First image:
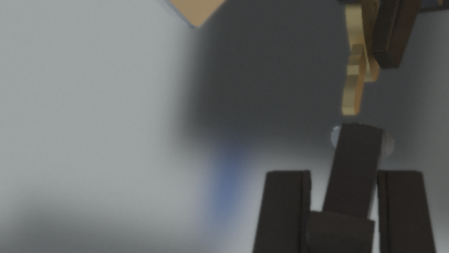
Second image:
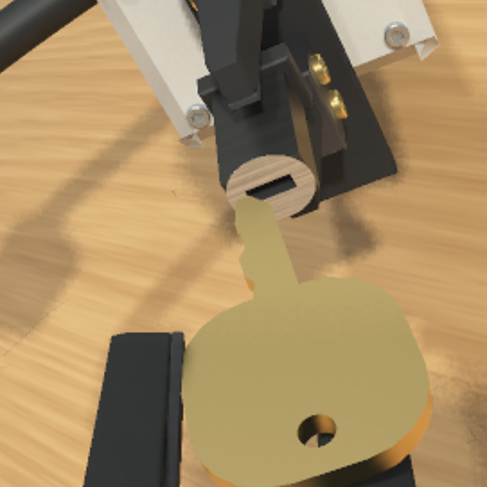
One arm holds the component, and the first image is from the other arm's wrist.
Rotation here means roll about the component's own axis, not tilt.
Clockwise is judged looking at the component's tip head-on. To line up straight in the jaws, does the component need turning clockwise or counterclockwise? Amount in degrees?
Counterclockwise, 15°
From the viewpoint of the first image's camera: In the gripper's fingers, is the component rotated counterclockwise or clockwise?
Clockwise
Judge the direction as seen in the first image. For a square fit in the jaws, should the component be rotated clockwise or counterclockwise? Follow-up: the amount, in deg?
Counterclockwise, 15°
